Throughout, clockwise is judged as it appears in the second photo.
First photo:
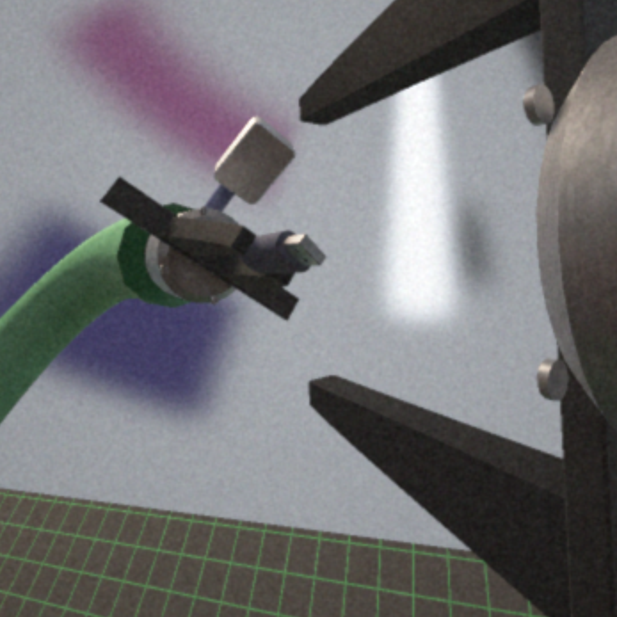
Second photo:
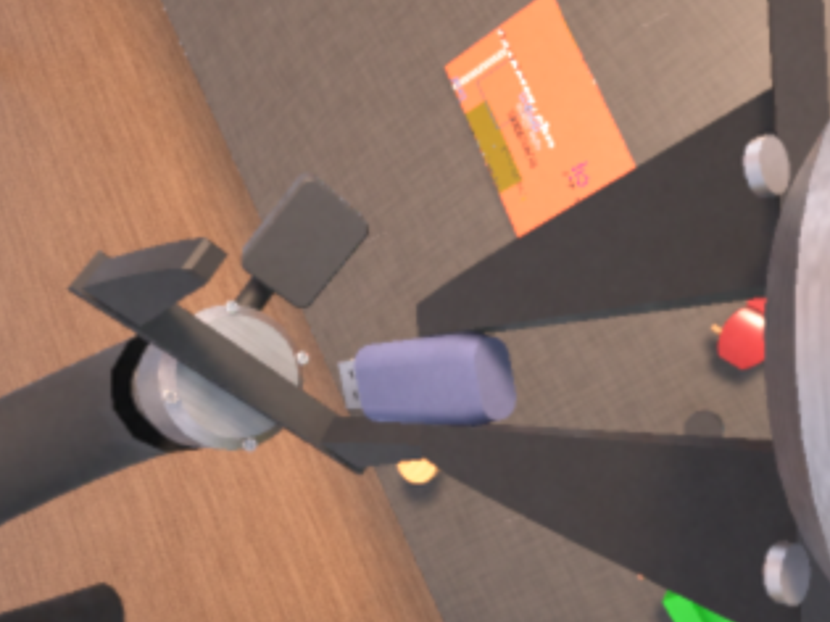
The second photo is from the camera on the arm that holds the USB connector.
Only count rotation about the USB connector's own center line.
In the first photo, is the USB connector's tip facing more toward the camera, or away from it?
toward
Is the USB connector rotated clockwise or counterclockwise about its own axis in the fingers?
counterclockwise
